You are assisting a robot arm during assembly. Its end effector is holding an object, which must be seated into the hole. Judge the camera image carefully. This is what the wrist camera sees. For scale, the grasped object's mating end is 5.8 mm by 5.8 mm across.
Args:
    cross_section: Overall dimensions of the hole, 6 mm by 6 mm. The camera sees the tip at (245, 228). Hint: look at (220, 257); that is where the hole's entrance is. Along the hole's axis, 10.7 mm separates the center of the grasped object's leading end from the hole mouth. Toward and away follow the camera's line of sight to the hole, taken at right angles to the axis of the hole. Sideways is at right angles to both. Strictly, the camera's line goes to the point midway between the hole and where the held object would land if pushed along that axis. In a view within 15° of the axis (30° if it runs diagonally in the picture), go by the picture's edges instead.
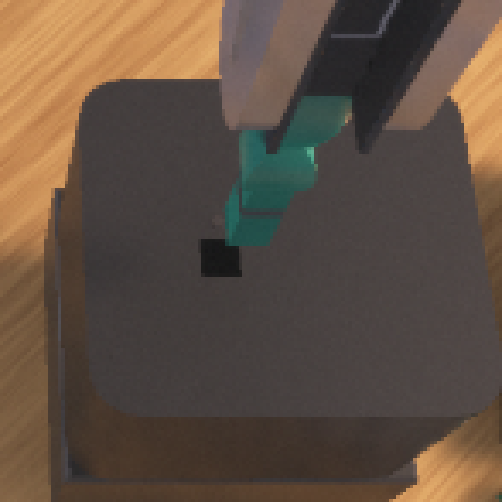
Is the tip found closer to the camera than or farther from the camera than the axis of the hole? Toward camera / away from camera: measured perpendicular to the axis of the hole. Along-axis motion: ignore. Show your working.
Tip at (245, 228), hole at (220, 257)
Gap along the axis ≈ 10.7 mm
Pushed straight in, it lands at (232, 253)
Its miss has a component of 8.6 px farther from the camera
Scale that way ≈ 6.04 px/mm
Offset = 8.6 / 6.04 = 1.4 mm
Final answer: farther
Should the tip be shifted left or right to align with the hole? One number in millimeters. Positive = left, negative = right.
1.2
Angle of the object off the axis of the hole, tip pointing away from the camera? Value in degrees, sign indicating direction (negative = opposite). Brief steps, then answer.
If it were straight, the object would be seen about 25° from end-on
It's seen about 26° from end-on
Its top leans 26 - 25 = 1° farther from the camera, so its tip points closer to the camera
Final answer: -1
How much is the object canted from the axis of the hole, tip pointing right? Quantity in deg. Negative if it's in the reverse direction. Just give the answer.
1
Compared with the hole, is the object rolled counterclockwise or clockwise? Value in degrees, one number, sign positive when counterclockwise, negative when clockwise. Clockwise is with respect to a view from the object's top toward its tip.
0
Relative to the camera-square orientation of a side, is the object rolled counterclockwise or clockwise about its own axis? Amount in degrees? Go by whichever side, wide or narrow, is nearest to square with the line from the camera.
counterclockwise, 27°
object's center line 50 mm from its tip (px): (326, 52)
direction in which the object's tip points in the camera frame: [0.00, 0.43, 0.90]
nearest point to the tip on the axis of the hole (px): (233, 232)
